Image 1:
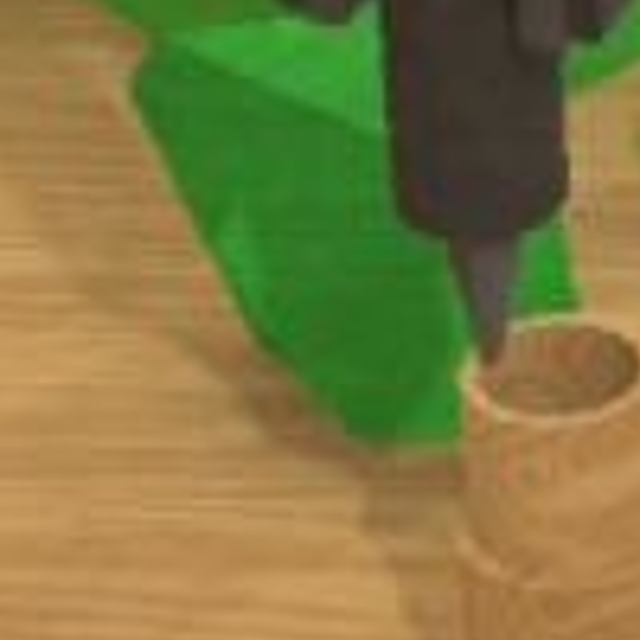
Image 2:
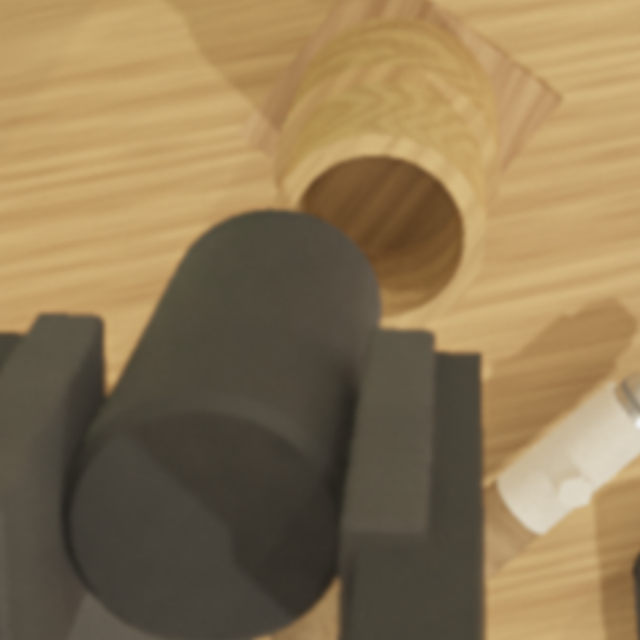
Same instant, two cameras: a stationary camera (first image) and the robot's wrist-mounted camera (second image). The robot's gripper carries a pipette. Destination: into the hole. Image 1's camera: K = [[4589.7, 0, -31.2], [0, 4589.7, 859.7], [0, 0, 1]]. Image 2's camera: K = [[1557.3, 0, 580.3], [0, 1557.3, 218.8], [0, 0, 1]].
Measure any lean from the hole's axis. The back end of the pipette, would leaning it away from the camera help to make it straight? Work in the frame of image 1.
No

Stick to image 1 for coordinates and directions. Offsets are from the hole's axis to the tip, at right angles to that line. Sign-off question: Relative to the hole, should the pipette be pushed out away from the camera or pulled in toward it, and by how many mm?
In toward the camera, 3.2 mm

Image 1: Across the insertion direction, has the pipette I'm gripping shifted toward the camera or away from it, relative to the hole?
It has shifted away from the camera.

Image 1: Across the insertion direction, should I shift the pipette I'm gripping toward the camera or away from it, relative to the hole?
I should shift it toward the camera.

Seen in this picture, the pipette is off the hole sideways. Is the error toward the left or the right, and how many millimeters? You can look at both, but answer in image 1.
Toward the left, 7.8 mm

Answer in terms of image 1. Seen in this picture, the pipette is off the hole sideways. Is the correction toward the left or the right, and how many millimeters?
Toward the right, 7.8 mm
